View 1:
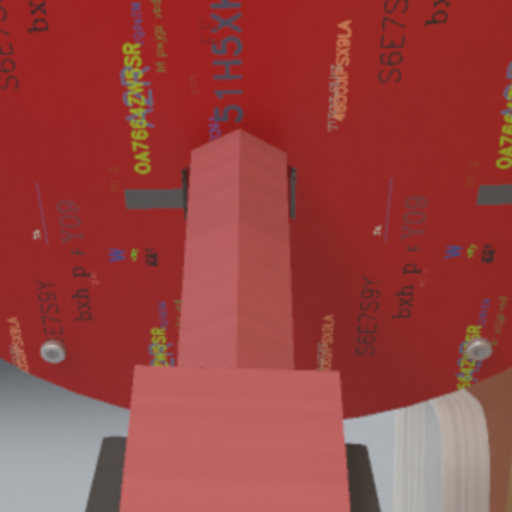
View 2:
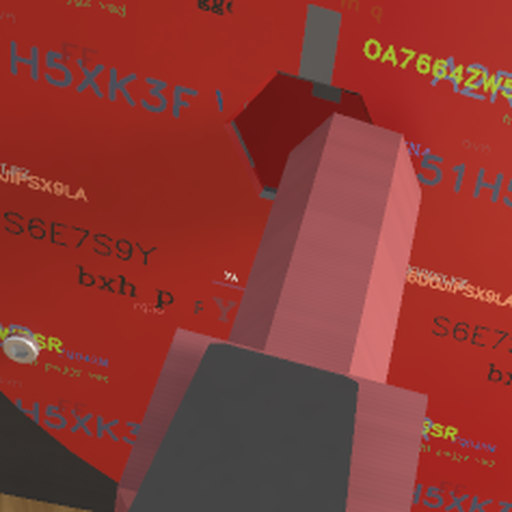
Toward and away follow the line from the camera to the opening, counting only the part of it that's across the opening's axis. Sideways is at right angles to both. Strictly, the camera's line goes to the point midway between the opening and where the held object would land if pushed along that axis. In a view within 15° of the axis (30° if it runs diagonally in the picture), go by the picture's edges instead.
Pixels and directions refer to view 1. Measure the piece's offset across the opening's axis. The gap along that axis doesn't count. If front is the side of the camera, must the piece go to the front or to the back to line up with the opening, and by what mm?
To the back, 5.9 mm.
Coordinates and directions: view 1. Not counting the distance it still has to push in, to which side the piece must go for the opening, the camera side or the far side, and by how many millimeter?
To the far side, 5.9 mm.
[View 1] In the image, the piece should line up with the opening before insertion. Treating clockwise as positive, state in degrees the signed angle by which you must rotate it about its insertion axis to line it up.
-3°
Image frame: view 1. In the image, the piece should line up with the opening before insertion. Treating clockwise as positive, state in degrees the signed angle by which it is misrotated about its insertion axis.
+3°
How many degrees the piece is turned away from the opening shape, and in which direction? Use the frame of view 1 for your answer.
3° clockwise
